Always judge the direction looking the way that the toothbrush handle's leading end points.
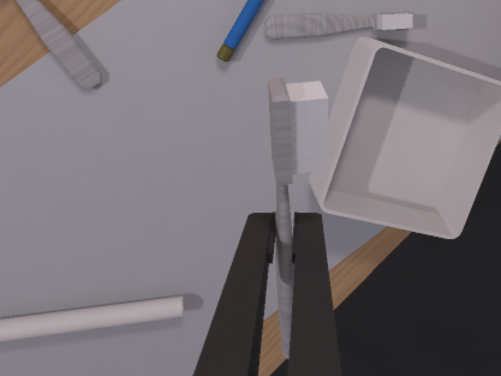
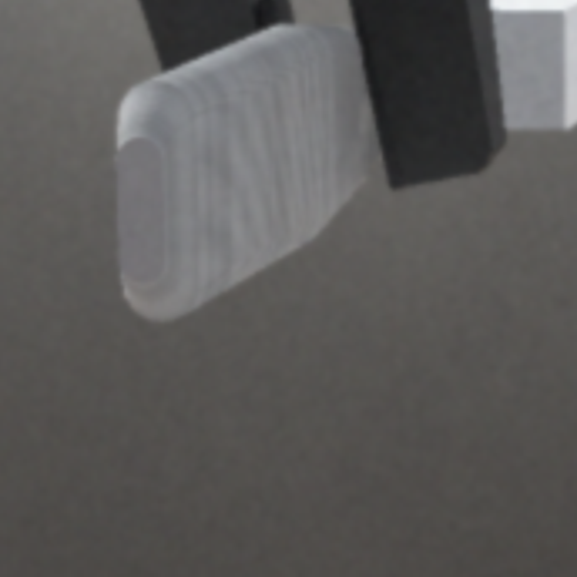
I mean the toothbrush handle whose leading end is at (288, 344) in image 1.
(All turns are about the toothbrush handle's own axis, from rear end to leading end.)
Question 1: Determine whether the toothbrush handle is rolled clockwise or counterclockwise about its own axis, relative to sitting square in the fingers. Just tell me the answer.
counterclockwise

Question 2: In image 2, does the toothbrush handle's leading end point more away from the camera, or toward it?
toward

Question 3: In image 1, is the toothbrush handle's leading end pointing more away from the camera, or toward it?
away
